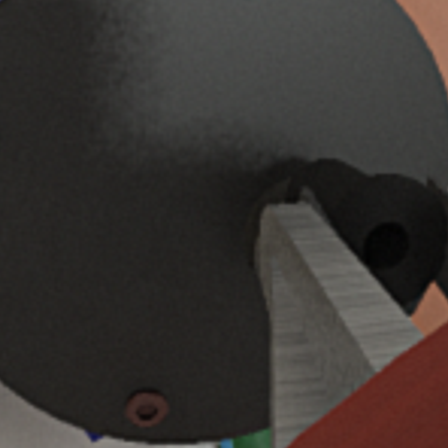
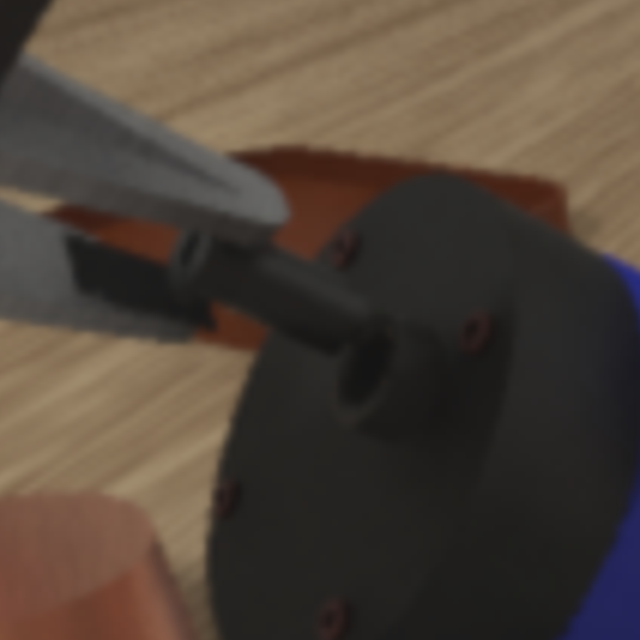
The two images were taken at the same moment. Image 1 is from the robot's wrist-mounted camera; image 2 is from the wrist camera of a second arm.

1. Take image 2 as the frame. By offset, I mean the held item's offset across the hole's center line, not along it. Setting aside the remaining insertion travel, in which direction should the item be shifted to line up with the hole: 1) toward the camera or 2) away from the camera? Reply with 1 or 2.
1

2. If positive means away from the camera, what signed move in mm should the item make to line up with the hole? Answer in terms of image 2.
-6.8 mm

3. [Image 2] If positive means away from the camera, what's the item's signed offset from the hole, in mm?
+6.8 mm

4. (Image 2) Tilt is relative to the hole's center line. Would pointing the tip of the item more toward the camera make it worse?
Yes

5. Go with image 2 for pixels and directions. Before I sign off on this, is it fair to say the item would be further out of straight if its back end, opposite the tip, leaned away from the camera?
Yes

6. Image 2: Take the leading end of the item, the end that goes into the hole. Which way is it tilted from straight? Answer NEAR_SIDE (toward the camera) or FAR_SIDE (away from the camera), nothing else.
NEAR_SIDE

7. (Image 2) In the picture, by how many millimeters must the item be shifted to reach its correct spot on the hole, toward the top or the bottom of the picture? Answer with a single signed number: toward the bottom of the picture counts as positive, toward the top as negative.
+5.2 mm
